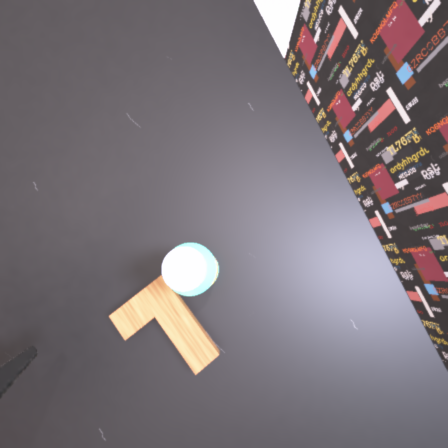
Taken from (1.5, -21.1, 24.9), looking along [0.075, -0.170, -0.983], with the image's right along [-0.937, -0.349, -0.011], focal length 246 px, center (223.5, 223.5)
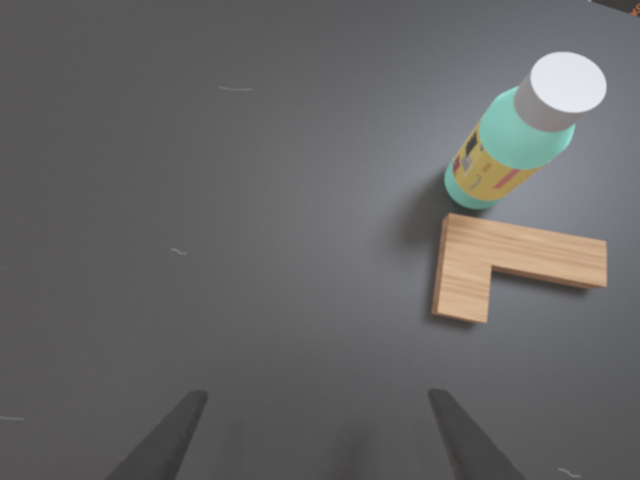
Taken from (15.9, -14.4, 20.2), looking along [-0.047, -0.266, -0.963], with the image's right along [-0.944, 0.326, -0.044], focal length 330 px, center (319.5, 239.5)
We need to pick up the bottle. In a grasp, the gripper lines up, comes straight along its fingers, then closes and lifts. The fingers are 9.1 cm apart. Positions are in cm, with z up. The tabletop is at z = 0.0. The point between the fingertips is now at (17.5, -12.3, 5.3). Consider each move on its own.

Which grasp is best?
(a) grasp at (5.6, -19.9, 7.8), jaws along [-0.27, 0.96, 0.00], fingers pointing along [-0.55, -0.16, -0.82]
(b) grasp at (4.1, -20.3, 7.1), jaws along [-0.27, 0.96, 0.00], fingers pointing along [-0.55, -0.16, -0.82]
(b)

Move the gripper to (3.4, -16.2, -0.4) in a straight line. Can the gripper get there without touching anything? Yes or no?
No
